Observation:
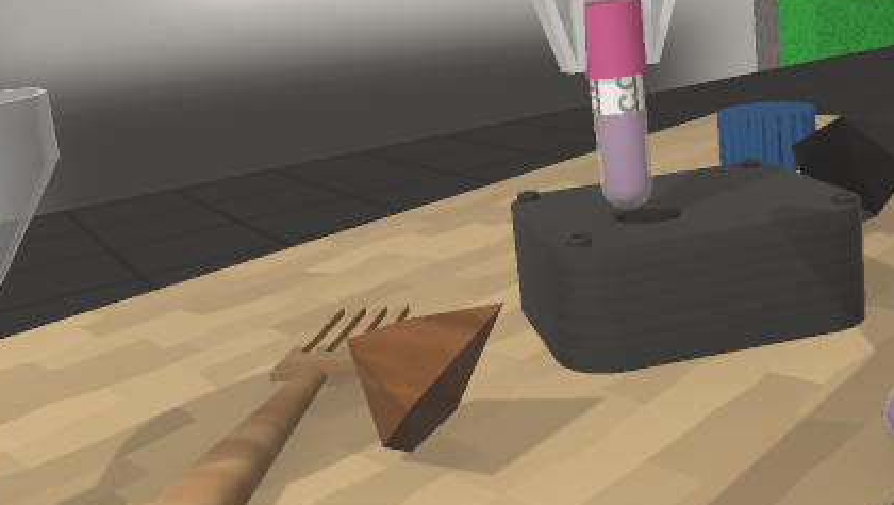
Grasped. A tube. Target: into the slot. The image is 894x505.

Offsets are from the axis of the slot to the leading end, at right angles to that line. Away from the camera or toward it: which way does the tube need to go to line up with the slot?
away
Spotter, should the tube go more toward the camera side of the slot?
No
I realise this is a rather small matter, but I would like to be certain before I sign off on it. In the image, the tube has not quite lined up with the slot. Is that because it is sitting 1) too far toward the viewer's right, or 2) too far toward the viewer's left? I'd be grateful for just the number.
2
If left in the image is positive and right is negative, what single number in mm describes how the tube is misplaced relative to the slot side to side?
+4 mm
